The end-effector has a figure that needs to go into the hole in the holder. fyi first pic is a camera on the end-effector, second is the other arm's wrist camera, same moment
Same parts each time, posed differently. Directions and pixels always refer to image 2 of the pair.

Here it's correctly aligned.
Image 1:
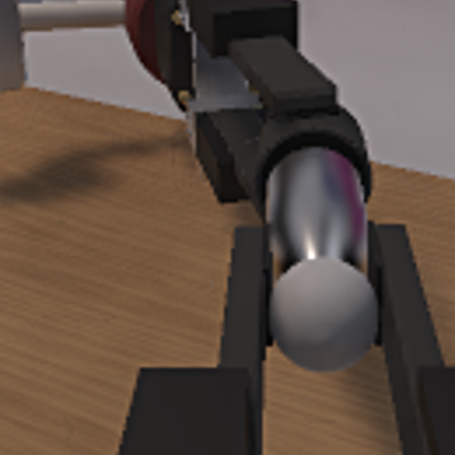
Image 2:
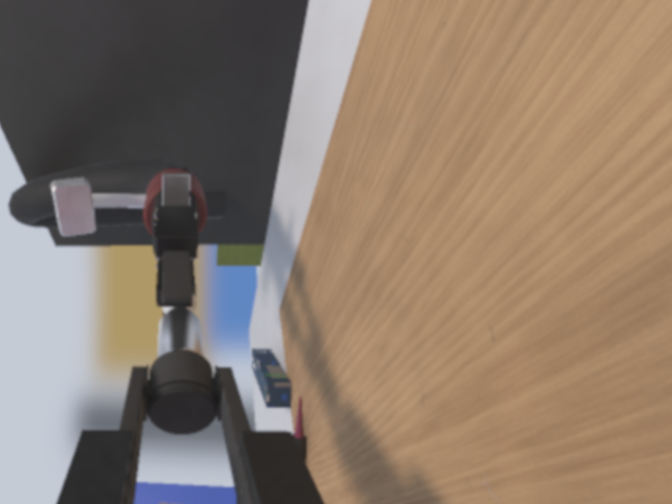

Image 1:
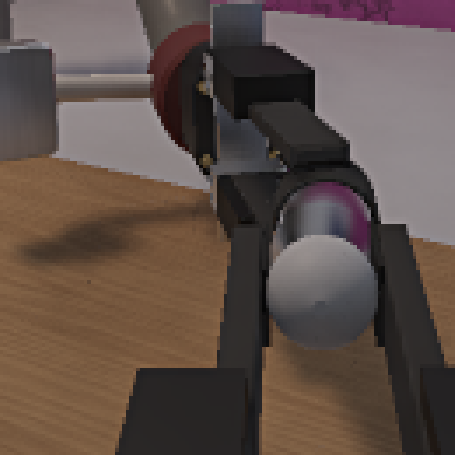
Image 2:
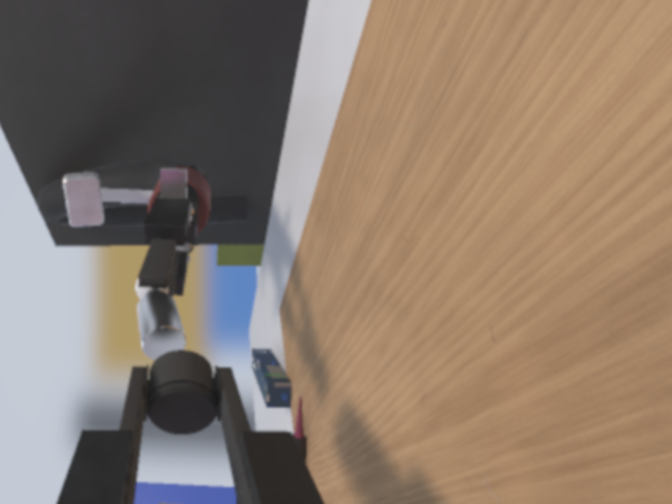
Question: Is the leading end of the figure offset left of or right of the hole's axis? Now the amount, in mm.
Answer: left, 9 mm

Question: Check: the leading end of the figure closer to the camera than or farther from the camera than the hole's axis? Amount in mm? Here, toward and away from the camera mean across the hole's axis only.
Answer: closer, 1 mm

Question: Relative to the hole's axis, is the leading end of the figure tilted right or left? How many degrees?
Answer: right, 9 deg

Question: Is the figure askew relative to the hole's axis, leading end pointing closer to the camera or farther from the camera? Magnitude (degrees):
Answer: farther, 2 deg

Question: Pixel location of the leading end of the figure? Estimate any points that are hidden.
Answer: [164, 344]

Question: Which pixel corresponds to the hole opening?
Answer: [181, 373]

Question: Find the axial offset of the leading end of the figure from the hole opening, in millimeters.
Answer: 22 mm

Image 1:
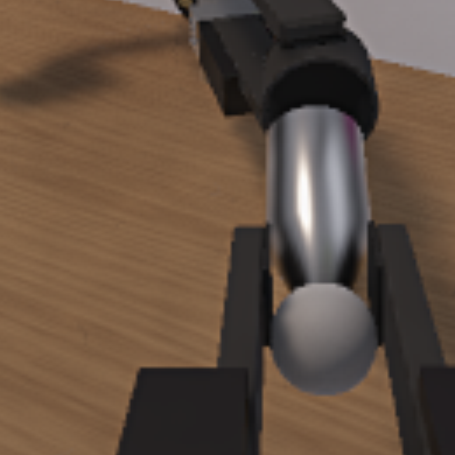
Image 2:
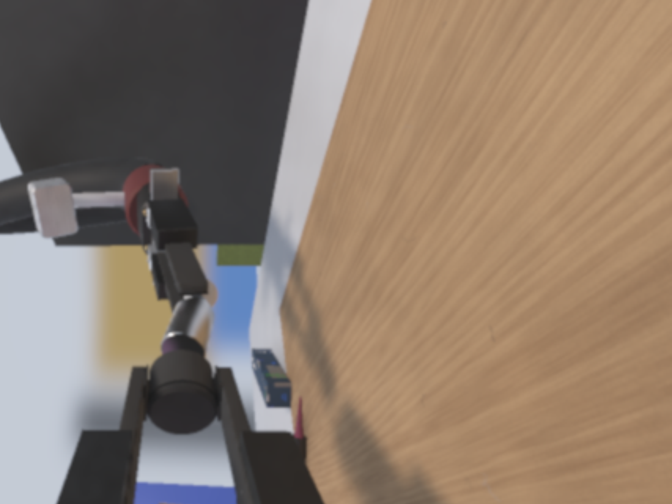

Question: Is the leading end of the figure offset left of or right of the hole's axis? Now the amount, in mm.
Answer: right, 1 mm

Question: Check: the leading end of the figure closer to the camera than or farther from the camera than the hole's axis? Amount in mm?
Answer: closer, 2 mm

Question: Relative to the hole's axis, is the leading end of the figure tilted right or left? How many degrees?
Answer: left, 13 deg

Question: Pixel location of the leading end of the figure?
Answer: [182, 351]

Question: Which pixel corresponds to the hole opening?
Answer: [181, 373]

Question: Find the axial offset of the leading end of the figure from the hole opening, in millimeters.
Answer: 14 mm

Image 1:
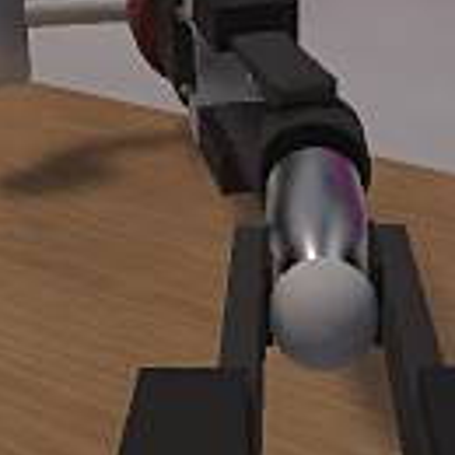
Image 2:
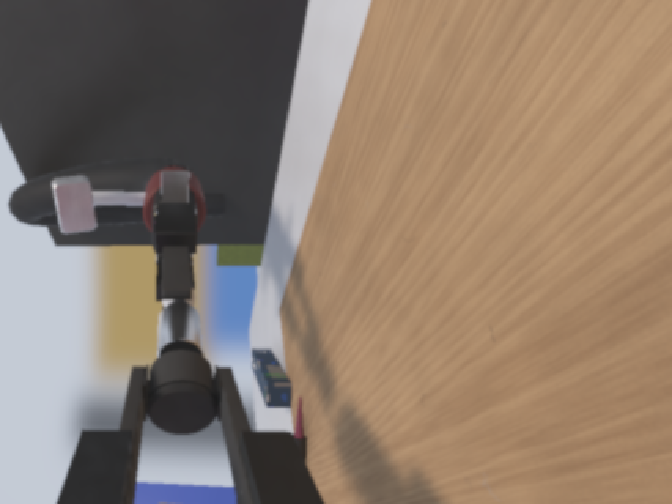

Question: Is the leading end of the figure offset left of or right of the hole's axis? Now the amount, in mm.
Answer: 0 mm

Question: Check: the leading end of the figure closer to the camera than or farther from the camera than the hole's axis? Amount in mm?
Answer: 0 mm

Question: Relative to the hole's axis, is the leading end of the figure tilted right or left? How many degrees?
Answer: 0 deg

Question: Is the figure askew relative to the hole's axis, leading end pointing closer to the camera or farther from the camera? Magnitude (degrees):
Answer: 0 deg

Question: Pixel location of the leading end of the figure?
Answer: [180, 357]

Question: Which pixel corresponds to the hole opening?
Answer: [181, 373]

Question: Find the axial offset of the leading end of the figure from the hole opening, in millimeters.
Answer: 12 mm
